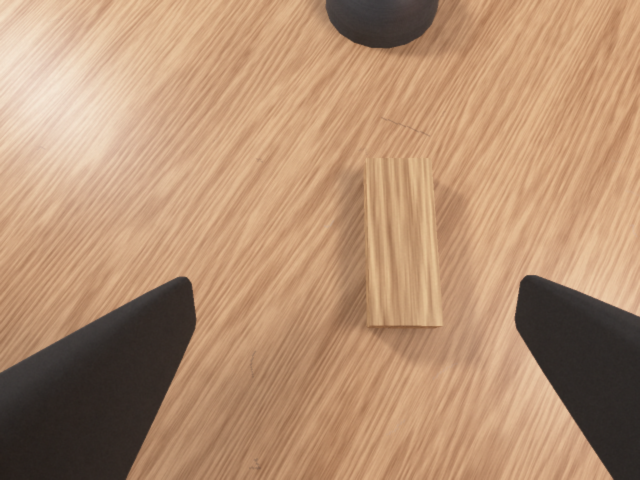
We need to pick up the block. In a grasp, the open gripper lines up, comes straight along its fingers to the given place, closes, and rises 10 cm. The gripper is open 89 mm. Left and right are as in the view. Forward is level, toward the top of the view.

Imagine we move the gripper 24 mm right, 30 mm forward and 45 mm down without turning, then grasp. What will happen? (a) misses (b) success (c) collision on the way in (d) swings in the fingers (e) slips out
a

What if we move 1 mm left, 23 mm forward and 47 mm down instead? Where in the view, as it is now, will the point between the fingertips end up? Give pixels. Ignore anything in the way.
(343, 260)

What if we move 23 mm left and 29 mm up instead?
(252, 283)

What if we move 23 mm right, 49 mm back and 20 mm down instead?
(432, 478)

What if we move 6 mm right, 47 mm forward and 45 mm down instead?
(360, 202)

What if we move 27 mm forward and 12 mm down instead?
(350, 222)

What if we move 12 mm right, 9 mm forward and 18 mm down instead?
(386, 282)

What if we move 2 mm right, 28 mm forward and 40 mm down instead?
(352, 242)

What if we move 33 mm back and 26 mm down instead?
(352, 417)
